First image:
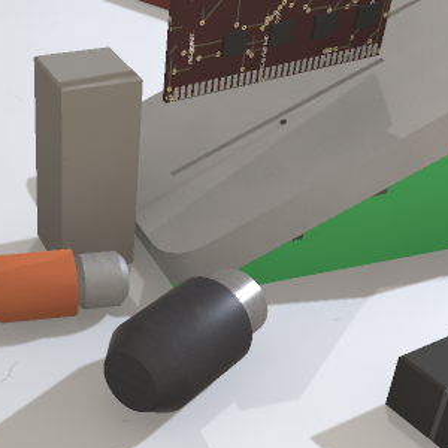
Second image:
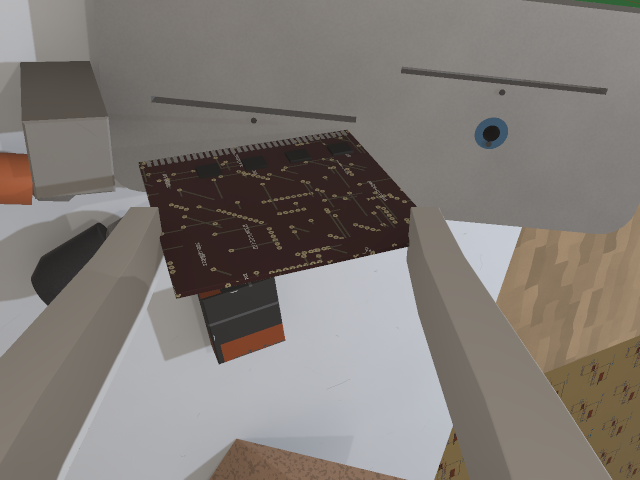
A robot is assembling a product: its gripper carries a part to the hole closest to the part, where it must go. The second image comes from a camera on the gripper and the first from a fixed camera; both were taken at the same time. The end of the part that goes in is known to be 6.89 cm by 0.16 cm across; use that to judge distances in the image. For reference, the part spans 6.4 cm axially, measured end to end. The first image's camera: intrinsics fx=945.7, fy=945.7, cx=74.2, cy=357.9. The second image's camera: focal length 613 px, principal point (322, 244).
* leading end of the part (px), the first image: (275, 77)
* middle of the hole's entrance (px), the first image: (276, 116)
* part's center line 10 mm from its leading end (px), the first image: (280, 42)
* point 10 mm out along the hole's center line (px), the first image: (269, 88)
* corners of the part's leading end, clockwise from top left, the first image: (167, 100), (371, 54), (375, 56), (170, 102)
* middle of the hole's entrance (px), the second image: (254, 109)
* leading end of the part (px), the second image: (248, 147)
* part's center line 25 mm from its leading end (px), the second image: (270, 185)
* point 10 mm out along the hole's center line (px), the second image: (251, 119)
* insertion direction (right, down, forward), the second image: [0.00, -0.52, 0.86]
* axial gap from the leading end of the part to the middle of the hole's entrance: 16.7 mm
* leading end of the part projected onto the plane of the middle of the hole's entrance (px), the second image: (253, 128)
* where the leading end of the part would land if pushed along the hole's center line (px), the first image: (287, 126)
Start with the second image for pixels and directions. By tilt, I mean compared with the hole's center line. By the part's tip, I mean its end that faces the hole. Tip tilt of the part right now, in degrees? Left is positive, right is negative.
+22°
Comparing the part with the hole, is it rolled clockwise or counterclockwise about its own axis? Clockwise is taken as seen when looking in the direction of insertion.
counterclockwise
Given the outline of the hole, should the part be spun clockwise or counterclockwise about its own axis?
clockwise
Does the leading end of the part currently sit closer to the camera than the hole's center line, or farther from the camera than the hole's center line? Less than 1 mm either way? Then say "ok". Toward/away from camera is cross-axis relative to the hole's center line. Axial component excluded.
farther
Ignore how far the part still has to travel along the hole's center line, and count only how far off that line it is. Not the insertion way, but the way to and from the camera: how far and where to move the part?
6.7 mm closer to the camera
